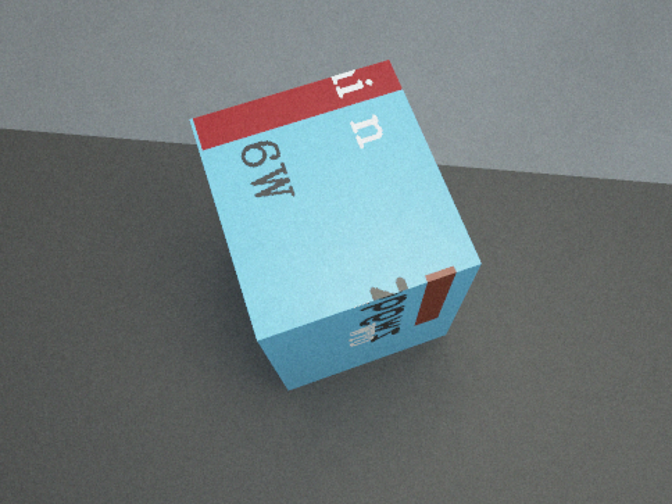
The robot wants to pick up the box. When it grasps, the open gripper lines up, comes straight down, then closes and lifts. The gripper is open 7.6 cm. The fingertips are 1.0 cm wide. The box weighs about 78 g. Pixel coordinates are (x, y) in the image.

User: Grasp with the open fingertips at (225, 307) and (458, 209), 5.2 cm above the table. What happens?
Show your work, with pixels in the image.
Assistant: Way in: clear.
The fingers overlap it by 2.5 cm from their tips.
Width at the pads: 6.0 cm
Once gripped, the pads press on it about 5° from head-on.
Weight: about 78 g
Center of mass: (334, 240), 1.1 cm horizontally from the middle of where it's gripped
The pads can hold that.
Answer: It's held firmly, and lifts cleanly.
